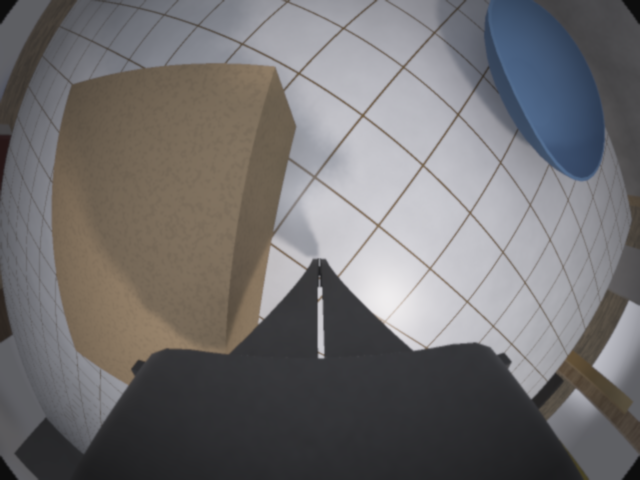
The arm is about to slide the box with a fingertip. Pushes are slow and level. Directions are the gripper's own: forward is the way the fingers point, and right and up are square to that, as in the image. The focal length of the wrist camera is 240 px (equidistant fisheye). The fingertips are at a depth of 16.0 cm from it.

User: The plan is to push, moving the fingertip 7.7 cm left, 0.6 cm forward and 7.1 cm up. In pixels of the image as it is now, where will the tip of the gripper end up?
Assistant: (204, 162)

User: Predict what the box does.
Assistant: It slides, and turns counterclockwise by about 35° (seen from above).
